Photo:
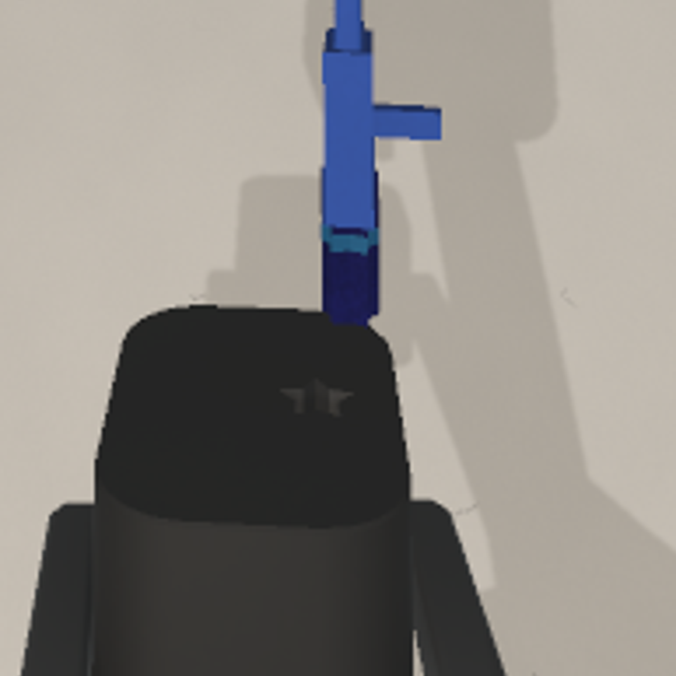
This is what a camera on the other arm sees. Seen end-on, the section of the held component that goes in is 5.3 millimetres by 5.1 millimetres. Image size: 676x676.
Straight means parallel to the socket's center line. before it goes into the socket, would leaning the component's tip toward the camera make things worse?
yes
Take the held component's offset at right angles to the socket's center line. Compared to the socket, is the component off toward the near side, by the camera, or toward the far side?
Toward the far side, 1.1 mm.
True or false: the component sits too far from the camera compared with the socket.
True
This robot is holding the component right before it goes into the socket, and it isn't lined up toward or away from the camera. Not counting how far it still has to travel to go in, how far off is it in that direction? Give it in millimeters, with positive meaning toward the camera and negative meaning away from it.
-1.1 mm
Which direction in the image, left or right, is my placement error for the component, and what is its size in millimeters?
Right, 3.1 mm
